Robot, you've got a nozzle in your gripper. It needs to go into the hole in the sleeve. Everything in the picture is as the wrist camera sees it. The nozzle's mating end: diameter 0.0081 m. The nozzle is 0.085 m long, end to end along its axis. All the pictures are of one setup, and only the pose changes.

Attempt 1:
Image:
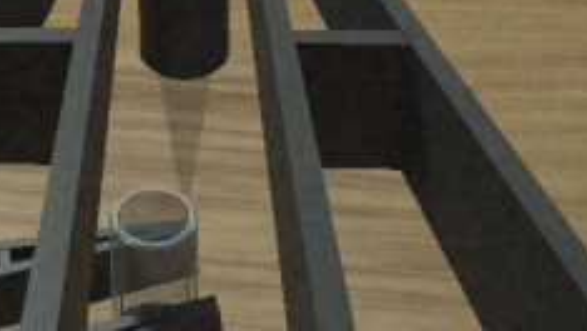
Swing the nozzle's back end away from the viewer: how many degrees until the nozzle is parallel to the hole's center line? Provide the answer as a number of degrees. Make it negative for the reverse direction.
0
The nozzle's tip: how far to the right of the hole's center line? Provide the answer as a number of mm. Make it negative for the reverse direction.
4.7
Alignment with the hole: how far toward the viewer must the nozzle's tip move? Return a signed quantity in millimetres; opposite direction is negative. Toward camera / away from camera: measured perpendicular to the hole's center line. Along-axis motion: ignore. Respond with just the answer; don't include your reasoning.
-2.6
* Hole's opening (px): [153, 215]

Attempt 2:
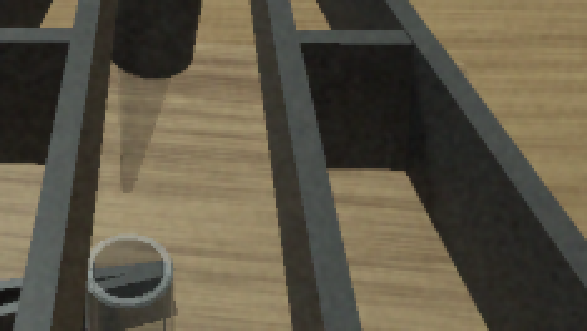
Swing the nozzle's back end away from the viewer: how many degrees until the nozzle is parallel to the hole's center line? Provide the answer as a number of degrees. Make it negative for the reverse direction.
-4
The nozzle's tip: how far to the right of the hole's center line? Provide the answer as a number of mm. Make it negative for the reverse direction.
0.1
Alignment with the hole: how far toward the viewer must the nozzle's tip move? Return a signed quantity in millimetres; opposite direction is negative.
2.0
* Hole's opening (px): [128, 267]

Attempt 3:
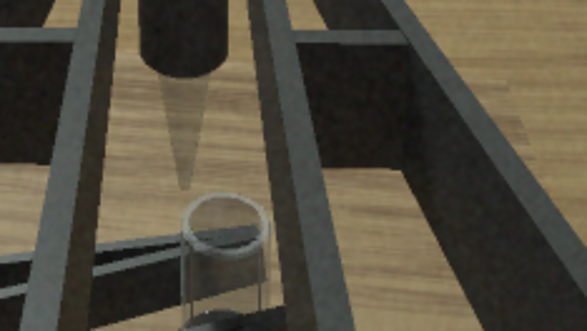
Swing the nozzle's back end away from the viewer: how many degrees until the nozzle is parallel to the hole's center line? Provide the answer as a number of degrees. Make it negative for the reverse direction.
1
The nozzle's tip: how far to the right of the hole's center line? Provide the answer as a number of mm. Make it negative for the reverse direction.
-5.8
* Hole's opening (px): [225, 222]

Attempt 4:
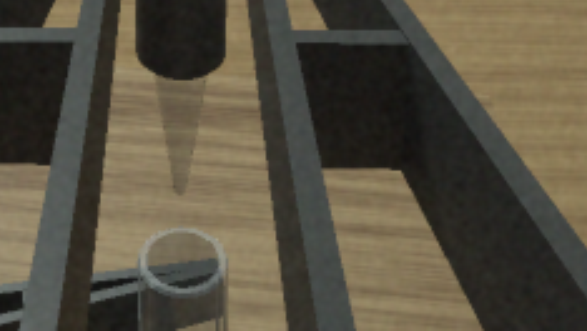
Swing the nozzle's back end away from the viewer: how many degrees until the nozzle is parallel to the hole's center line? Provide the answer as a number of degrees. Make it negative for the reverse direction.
0
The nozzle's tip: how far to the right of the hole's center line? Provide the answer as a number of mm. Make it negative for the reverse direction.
-0.3
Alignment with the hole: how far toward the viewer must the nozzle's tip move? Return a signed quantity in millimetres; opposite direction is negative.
1.6
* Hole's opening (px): [182, 259]

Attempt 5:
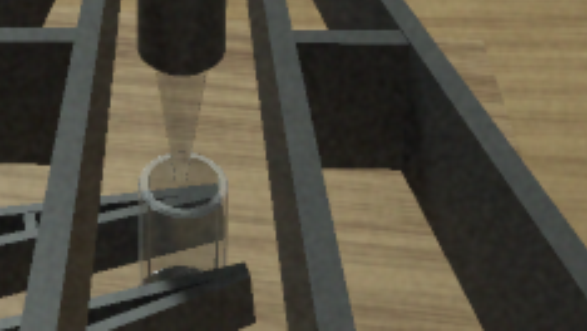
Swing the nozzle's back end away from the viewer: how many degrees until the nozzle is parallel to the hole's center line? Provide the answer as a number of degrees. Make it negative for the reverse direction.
0
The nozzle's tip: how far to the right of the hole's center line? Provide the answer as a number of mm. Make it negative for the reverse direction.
-0.4
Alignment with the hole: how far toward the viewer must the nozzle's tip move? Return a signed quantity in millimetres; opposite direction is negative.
0.2
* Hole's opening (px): [183, 181]

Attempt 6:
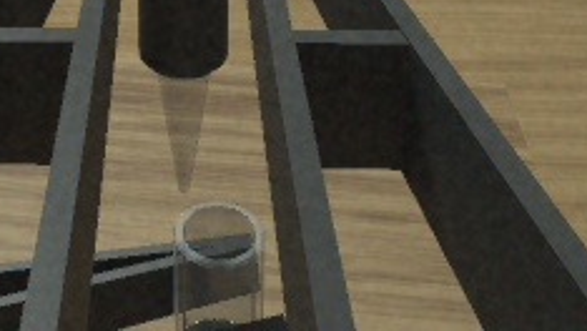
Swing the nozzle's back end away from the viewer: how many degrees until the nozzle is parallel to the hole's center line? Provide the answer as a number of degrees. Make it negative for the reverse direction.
0
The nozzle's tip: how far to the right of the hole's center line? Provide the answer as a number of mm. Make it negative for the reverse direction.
-4.9
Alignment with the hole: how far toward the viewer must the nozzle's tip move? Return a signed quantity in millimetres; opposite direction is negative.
0.9
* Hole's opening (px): [218, 231]

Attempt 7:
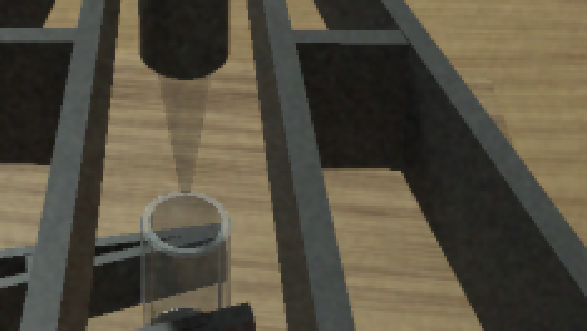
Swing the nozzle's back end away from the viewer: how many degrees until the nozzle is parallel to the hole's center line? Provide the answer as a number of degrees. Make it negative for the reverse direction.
0
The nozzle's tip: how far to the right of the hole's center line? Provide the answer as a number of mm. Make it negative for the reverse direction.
0.0
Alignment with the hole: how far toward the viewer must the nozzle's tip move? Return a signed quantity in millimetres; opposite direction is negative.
0.0
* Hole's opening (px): [185, 220]

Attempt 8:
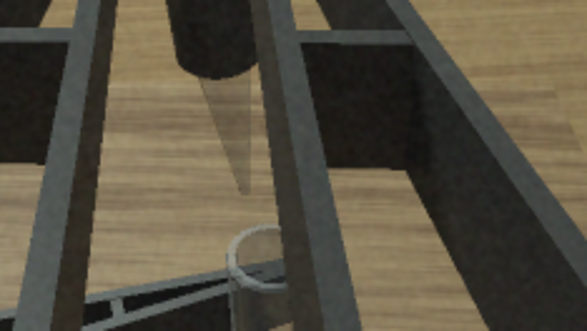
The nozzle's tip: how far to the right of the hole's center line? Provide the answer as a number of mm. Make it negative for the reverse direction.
-3.0
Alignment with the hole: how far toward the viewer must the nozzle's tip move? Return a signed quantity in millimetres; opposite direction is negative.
1.2
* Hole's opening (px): [271, 255]
